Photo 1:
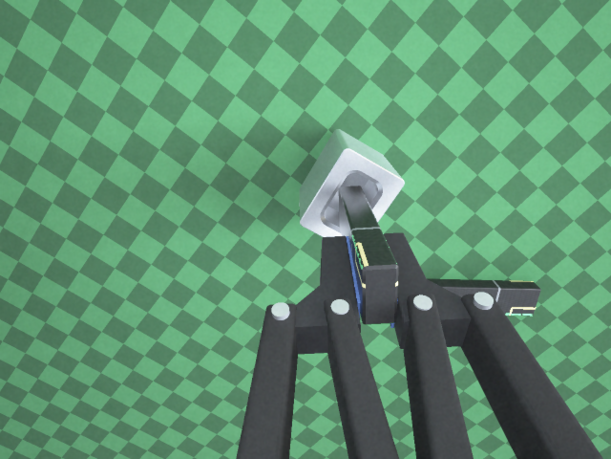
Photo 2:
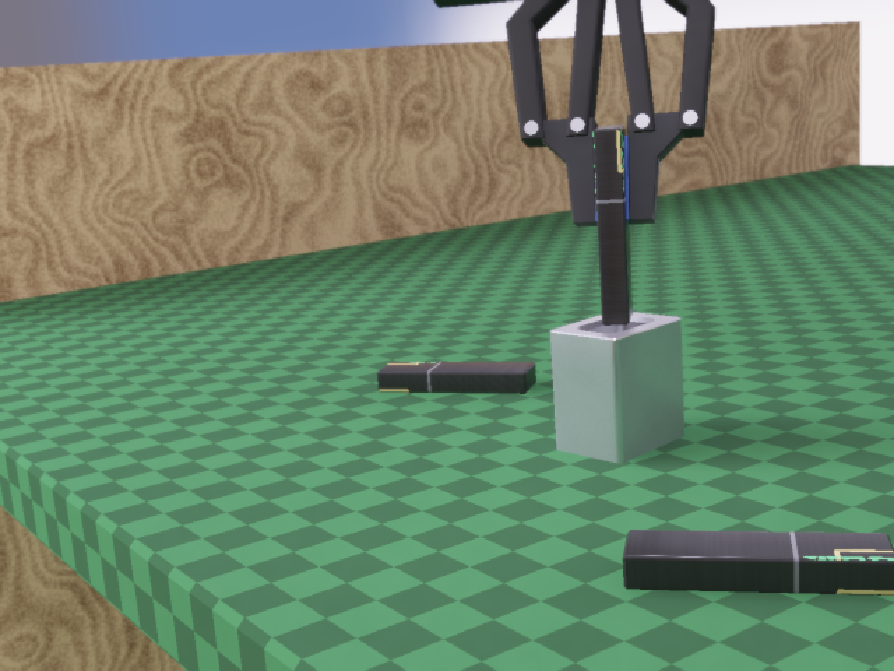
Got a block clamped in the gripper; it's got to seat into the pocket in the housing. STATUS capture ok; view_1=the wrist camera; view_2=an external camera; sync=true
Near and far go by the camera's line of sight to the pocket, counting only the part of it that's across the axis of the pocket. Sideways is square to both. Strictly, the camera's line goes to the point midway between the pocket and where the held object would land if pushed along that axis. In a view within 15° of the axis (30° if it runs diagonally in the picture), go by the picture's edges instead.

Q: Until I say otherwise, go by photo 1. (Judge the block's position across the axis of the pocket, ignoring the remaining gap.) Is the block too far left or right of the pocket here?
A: left

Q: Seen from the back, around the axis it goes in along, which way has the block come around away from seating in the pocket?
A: Counterclockwise

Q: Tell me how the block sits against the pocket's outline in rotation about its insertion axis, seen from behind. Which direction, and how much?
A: Counterclockwise, 33 degrees
